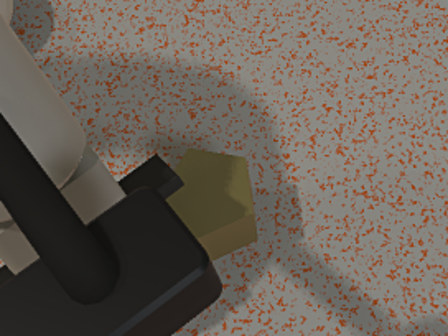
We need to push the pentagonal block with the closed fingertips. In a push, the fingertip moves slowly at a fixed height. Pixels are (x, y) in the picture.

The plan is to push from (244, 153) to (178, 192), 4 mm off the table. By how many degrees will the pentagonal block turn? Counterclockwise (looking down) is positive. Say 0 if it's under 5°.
33
